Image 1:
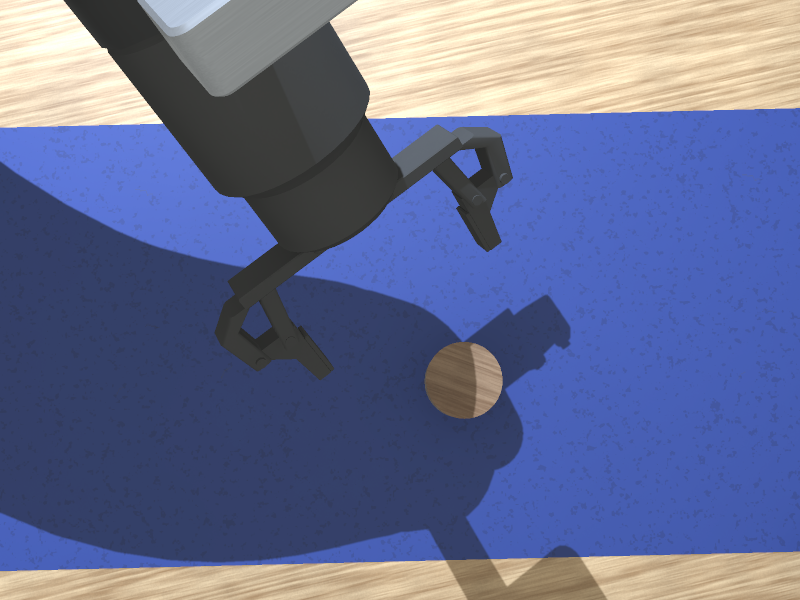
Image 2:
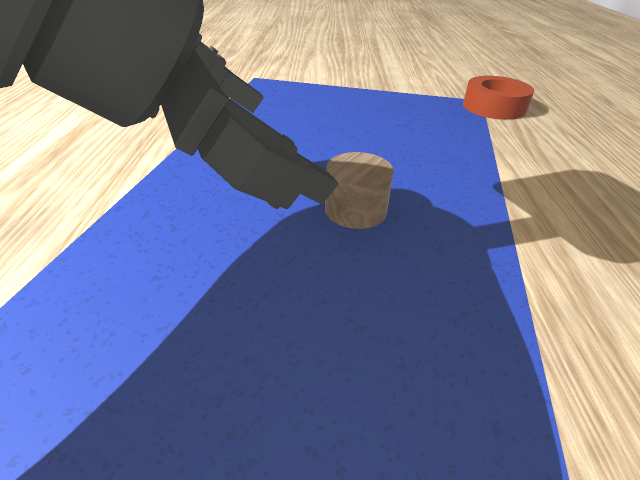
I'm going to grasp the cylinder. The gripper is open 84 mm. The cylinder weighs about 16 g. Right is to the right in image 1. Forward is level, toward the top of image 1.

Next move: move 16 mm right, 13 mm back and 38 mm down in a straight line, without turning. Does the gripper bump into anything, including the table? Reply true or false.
false
